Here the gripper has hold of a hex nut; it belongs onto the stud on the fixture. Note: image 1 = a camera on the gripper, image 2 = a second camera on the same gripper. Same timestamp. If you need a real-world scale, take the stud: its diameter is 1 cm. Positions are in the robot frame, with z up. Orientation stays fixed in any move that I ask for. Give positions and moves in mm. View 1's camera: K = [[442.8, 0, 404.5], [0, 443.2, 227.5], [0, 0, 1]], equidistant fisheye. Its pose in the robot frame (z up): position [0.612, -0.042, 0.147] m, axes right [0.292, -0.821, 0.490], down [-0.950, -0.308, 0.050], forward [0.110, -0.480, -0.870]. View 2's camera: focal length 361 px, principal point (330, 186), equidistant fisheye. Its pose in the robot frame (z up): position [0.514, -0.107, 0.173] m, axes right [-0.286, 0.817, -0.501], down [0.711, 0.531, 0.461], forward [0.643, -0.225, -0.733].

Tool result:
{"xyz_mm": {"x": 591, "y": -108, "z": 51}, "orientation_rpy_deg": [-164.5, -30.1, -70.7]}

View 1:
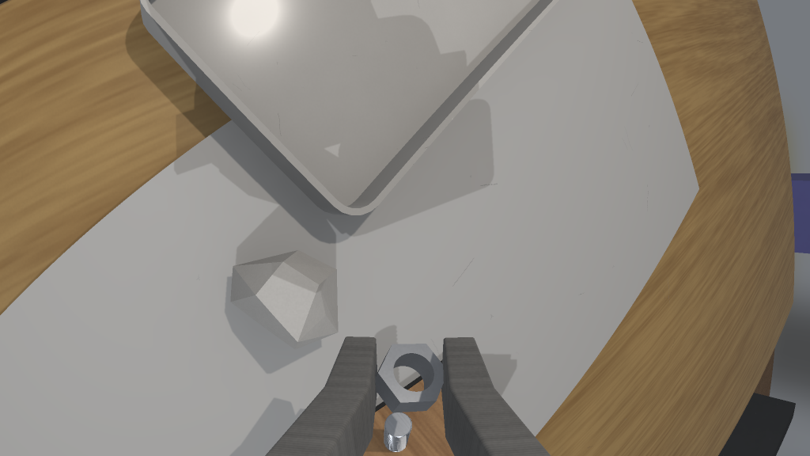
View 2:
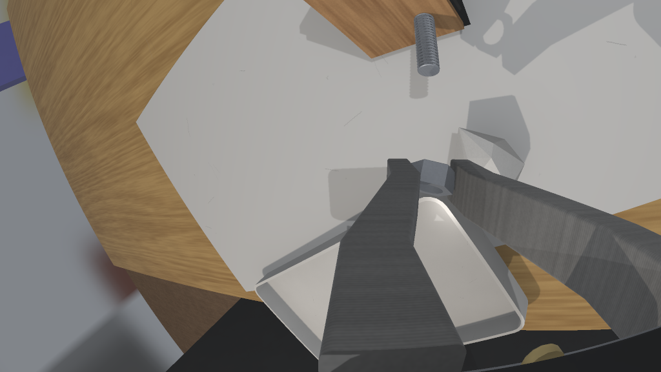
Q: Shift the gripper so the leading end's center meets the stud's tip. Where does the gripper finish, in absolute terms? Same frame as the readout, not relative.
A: {"x": 567, "y": -131, "z": 22}
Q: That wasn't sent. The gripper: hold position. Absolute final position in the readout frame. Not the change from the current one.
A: {"x": 591, "y": -108, "z": 51}
